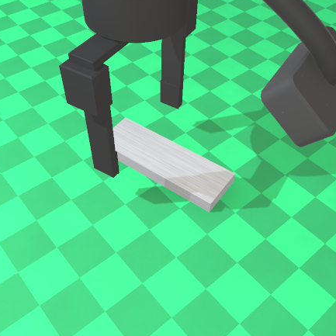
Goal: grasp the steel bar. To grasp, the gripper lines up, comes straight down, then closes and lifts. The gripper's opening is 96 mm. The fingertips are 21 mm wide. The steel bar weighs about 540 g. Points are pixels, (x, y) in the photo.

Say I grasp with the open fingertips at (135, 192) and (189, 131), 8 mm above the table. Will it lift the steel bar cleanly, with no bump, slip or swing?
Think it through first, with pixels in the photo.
Way in: clear.
The fingers overlap it by 4 mm from their tips.
Width at the pads: 43 mm
Once gripped, the pads press on it head-on.
Weight: about 540 g
Center of mass: (164, 160), 0 mm horizontally from the middle of where it's gripped
The pads can hold that.
Answer: Yes.
